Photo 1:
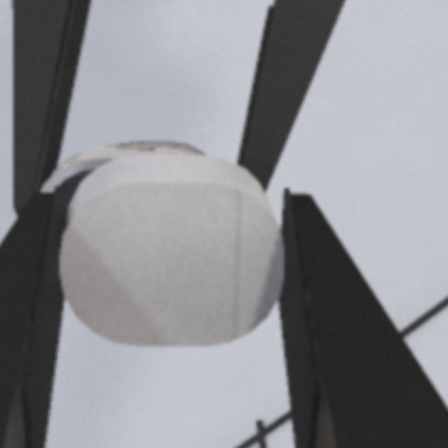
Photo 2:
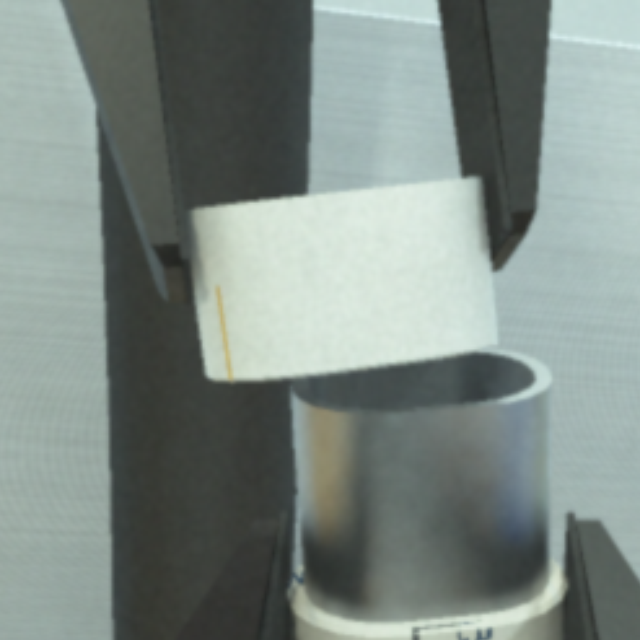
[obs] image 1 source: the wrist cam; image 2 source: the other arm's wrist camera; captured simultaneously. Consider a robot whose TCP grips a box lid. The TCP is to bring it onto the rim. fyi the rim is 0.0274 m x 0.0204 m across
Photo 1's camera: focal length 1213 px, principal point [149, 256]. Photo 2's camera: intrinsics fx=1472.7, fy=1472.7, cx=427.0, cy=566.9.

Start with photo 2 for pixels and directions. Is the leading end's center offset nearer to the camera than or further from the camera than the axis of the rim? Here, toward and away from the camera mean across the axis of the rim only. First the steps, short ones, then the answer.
Leading end at [352, 358], rim at [421, 378]
Gap along the axis ≈ 2.7 mm
Pushed straight on, it lands at [353, 383]
Its miss has a component of 2.8 px nearer to the camera
Scale that way ≈ 2.96 px/mm
Offset = 2.8 / 2.96 = 0.9 mm
Answer: nearer
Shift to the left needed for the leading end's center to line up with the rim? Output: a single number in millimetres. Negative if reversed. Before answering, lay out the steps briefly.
Leading end at [352, 358], rim at [421, 378]
Gap along the axis ≈ 2.7 mm
Pushed straight on, it lands at [353, 383]
Its miss has a component of 67.4 px to the left
Scale that way ≈ 9.52 px/mm
Offset = 67.4 / 9.52 = 7.1 mm
Answer: -7.1
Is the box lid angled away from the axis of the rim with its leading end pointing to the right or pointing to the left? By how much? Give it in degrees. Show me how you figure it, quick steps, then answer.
Leading end at [352, 358]
10 mm back along its center line: [340, 261]
If it were straight, that would be at [348, 263]
The difference has a component of 7.9 px to the left
At about 9.84 px/mm, that's 7.9 / 9.84 = 0.8 mm
Its tail end leans asin(0.8 / 10) = 5° that way, so its leading end points to the right
Answer: right, 5 degrees
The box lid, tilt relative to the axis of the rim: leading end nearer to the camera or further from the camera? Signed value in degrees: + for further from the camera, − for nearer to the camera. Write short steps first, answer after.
If it were straight, the box lid would be seen about 73° from end-on
It's seen about 84° from end-on
Its tail end leans 84 - 73 = 11° further from the camera, so its leading end points nearer to the camera
Answer: -11
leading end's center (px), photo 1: [169, 231]
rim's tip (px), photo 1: [122, 228]
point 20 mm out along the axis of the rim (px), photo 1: [112, 240]
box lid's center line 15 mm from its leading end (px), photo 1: [172, 262]
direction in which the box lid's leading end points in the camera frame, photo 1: [0.00, -0.30, 0.95]
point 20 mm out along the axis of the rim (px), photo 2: [416, 186]
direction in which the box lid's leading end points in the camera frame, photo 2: [0.11, 0.96, 0.24]
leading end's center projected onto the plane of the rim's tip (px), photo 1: [170, 229]
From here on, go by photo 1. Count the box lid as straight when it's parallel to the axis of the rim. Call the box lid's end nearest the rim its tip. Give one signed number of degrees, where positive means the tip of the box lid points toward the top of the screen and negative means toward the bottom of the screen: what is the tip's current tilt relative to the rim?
12
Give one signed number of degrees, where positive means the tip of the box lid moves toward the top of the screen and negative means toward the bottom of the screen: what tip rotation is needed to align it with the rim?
-12
